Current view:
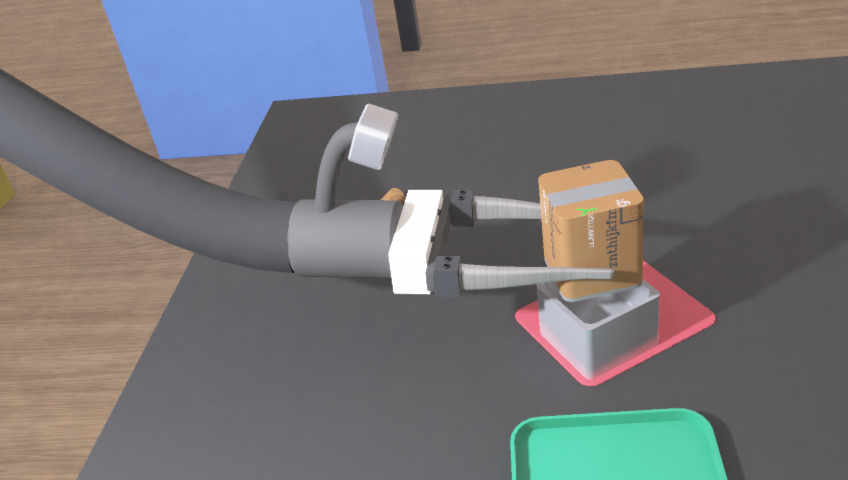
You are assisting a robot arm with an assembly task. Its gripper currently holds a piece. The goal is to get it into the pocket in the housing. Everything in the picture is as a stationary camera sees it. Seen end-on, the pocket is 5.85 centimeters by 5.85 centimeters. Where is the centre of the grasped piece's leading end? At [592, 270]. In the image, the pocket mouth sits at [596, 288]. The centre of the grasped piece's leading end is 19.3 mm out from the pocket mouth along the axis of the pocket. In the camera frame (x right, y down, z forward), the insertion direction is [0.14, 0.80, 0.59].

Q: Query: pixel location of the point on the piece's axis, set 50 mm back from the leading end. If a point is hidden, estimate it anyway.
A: [590, 213]

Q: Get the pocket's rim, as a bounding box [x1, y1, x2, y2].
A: [540, 254, 654, 326]

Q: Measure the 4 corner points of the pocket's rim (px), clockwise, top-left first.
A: [540, 284], [604, 254], [654, 293], [588, 326]

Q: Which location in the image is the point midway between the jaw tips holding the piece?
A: [612, 243]

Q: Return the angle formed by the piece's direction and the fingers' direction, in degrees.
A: 87 degrees

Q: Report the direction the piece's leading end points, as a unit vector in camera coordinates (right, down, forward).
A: [0.14, 0.80, 0.59]

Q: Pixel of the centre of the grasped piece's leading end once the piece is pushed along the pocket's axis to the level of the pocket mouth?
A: [592, 290]

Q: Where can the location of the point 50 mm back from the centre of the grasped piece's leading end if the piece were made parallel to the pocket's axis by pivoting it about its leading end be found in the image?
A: [590, 213]

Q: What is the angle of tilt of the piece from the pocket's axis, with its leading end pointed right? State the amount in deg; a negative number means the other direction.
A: 0

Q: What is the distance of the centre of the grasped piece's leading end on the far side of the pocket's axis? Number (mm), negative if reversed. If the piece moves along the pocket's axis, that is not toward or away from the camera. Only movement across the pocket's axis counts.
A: -2.1

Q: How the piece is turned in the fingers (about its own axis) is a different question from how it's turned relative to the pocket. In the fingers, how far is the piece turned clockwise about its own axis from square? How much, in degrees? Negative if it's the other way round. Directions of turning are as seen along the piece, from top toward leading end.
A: -18

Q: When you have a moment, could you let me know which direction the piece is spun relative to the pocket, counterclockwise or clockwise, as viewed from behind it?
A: Clockwise

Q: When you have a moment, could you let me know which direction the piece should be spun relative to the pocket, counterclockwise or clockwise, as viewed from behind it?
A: Counterclockwise

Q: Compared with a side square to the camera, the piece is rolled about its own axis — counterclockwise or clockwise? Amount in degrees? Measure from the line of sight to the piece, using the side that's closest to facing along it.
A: counterclockwise, 17 degrees
